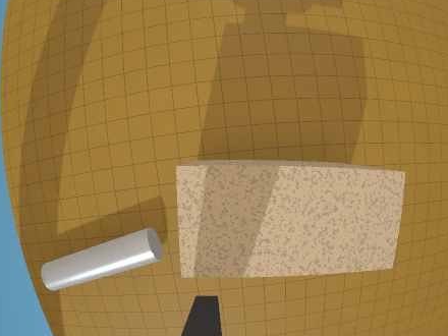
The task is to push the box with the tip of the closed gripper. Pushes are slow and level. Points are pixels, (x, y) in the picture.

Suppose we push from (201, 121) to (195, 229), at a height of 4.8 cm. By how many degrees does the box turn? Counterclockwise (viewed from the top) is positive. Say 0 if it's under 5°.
37
